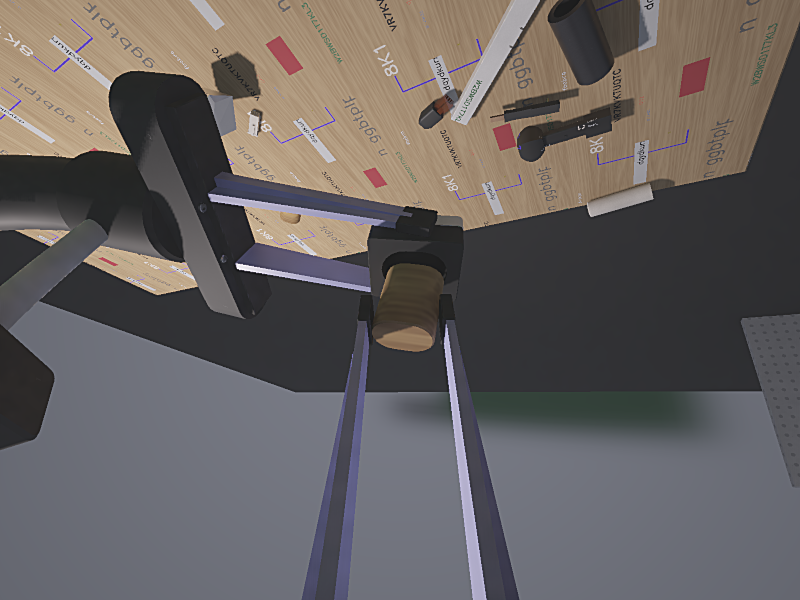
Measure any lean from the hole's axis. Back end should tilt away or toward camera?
toward

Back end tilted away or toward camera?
away

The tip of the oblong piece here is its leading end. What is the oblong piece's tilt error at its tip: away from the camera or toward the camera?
The tip is off by 6° toward the camera.

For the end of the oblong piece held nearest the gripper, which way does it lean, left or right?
left

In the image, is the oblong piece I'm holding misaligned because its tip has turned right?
Yes

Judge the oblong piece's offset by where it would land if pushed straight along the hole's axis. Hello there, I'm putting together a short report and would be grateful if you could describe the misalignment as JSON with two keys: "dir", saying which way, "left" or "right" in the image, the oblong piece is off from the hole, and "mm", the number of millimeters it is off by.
{"dir": "right", "mm": 1}

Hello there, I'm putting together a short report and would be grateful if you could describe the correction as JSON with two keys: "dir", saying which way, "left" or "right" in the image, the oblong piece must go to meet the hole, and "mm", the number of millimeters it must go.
{"dir": "left", "mm": 1}

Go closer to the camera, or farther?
Closer.

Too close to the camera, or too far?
Too far.

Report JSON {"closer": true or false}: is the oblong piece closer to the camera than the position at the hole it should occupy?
{"closer": false}
